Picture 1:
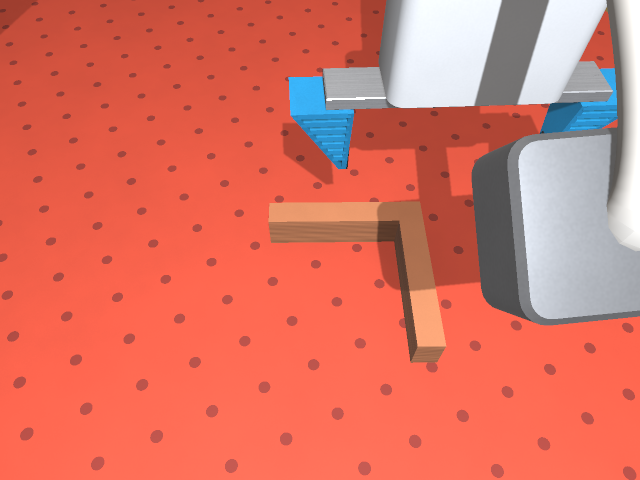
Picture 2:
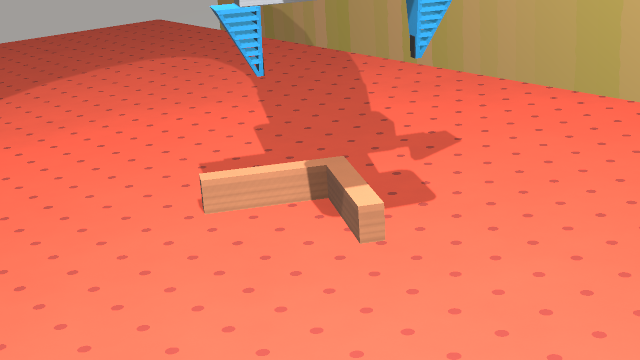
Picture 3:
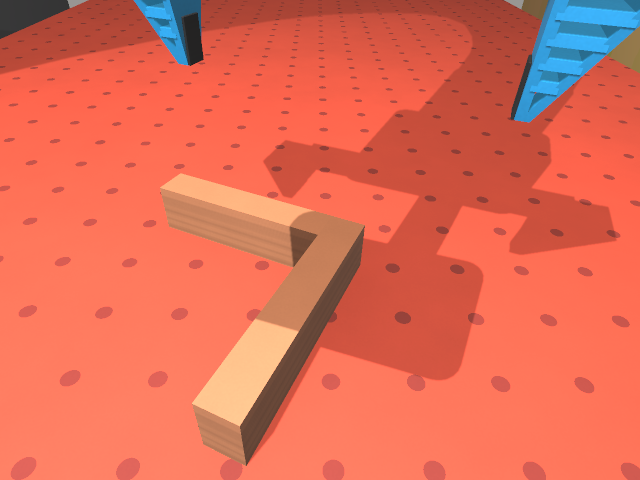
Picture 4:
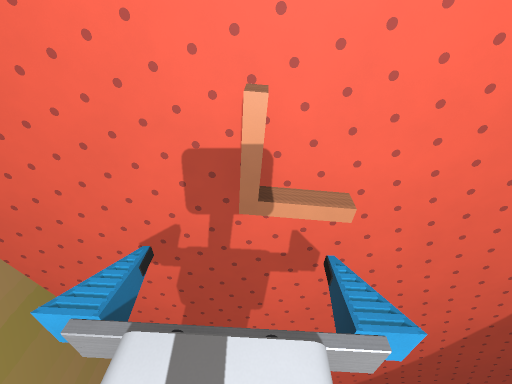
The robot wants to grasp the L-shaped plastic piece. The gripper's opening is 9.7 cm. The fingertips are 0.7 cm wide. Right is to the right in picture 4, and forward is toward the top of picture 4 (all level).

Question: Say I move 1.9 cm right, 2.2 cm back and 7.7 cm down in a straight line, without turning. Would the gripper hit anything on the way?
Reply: Yes.
